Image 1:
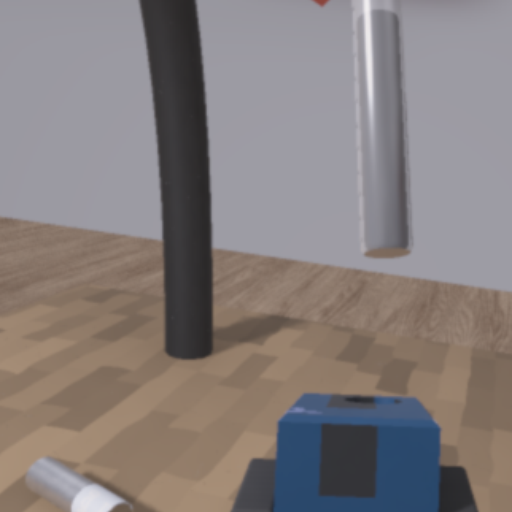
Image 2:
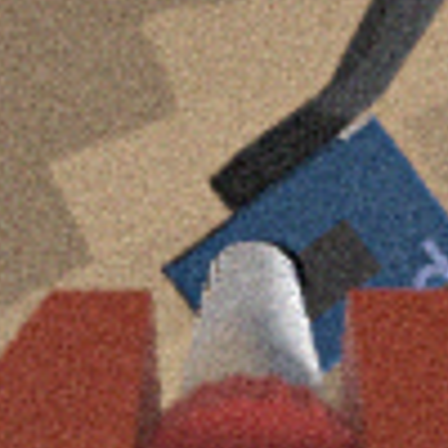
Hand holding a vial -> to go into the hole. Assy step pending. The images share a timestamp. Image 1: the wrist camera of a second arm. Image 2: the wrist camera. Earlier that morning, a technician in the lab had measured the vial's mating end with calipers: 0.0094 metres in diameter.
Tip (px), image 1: (387, 253)
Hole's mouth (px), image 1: (373, 400)
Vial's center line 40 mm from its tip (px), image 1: (378, 47)
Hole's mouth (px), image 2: (264, 281)
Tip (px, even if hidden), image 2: (250, 285)
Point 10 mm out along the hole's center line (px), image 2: (270, 282)
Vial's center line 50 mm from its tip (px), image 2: (251, 383)
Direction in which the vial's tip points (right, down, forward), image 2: [0.00, -0.22, 0.98]
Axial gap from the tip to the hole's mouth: 26.0 mm
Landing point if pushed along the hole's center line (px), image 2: (240, 283)
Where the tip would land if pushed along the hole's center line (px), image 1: (382, 399)
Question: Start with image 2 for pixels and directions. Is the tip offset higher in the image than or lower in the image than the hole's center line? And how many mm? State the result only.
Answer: Lower, 0.2 mm
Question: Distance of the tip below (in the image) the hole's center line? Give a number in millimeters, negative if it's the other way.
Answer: +0.2
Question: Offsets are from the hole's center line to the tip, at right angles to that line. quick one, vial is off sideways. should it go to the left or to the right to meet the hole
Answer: to the right
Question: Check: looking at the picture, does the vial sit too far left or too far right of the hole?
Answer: Too far left
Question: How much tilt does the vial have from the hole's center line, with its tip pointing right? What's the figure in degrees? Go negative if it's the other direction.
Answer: +3
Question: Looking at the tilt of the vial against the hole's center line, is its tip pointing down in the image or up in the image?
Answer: Up
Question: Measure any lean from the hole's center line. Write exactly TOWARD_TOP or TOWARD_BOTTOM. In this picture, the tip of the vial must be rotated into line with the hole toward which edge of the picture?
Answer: TOWARD_BOTTOM
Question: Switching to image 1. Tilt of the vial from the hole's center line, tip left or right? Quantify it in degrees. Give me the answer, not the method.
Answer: Right, 4°
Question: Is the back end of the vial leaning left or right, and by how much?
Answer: Left, 4°
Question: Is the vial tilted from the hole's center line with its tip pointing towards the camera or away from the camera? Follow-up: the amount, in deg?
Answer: Towards, 7°
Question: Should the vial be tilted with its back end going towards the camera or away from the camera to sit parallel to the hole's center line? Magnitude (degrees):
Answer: Towards, 7°
